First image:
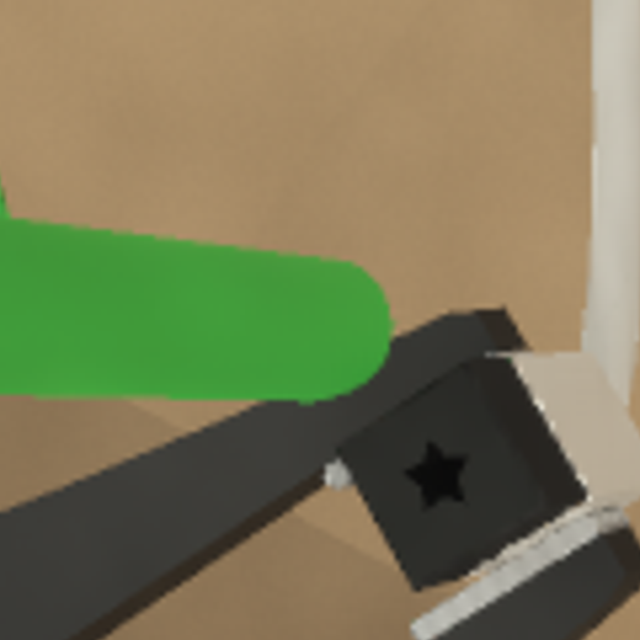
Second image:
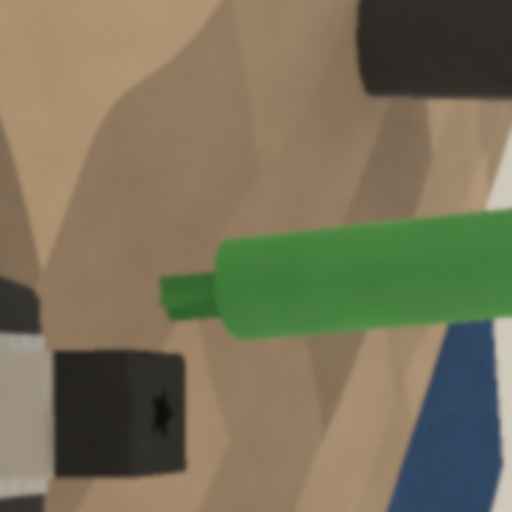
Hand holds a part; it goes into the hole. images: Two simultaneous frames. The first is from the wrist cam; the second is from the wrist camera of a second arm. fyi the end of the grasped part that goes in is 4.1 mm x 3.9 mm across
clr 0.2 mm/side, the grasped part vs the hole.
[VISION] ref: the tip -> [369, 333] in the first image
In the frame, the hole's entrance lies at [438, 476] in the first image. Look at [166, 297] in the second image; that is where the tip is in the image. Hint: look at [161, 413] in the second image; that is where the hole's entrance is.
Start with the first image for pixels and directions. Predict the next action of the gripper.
Tilt the part's back end 3° down in the image, pivoting on its tip. Twist it 12° counterclockwise, as seen from its back end. Move the part 9.4 mm down in the image and 3.6 mm toward the camera. Then guide it straight in.
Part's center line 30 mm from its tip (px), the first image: [114, 314]
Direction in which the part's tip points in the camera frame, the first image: [0.39, 0.02, 0.92]
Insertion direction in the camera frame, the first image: [0.36, -0.03, 0.93]
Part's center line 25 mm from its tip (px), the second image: [449, 269]
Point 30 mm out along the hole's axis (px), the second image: [507, 410]
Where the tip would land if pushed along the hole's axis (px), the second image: [164, 297]
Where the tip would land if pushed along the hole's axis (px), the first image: [371, 333]
